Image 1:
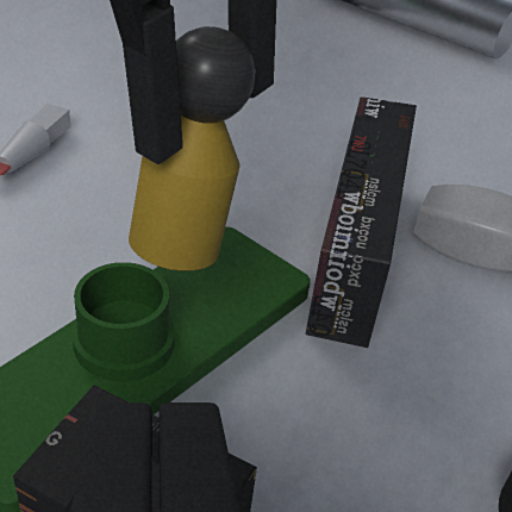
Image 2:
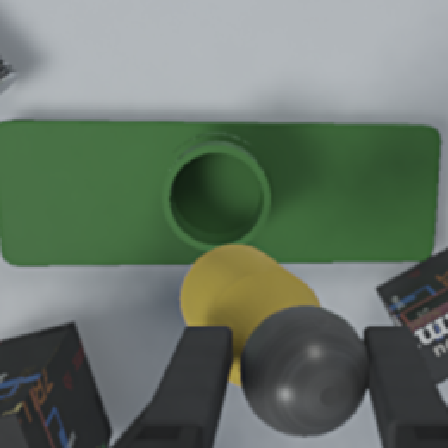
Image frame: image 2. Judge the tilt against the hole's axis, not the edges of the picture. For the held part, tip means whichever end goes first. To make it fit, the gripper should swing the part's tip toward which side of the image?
Right
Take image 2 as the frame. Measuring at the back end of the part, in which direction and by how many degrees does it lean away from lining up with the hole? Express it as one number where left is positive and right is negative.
-14°
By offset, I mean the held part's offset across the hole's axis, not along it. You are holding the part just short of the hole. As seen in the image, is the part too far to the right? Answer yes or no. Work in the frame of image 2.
Yes
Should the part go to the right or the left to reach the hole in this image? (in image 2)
The left
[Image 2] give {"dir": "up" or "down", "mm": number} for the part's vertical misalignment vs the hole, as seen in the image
{"dir": "down", "mm": 19.5}
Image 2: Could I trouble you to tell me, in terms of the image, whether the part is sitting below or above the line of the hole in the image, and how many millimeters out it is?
Below, 19.5 mm
